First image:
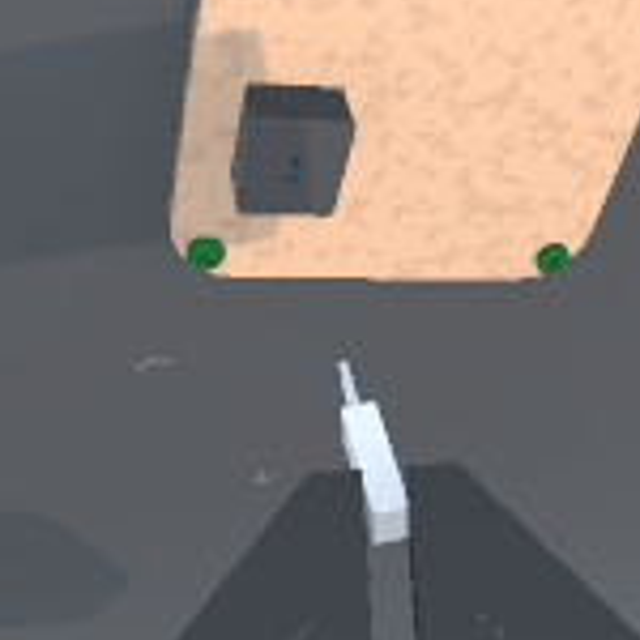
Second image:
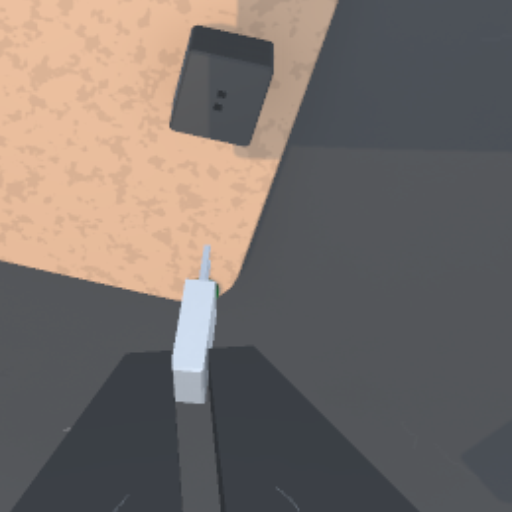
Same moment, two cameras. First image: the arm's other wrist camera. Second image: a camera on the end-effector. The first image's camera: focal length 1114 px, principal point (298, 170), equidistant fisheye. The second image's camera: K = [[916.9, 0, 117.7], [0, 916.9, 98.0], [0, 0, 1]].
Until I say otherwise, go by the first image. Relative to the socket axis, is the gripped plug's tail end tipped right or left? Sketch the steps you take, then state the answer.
Tip at (343, 371)
20 mm back along its center line: (390, 523)
If it were straight, that would be at (381, 527)
The difference has a component of 10.2 px right
At about 10.47 px/mm, that's 10.2 / 10.47 = 1.0 mm
Its tail end leans asin(1.0 / 20) = 3° that way, so its tip points left
=> Right
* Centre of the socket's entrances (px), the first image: (295, 171)
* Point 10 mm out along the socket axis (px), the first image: (308, 222)
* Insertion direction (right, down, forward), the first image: [-0.16, -0.63, 0.76]
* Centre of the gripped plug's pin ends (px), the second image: (207, 254)
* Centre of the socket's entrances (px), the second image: (219, 101)
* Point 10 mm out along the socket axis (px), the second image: (216, 139)
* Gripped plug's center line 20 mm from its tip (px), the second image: (188, 384)
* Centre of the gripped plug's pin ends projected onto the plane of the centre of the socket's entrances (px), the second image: (220, 101)
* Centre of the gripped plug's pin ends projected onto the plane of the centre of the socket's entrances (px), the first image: (294, 171)
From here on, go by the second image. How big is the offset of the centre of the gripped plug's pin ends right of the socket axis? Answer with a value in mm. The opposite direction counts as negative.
0.1
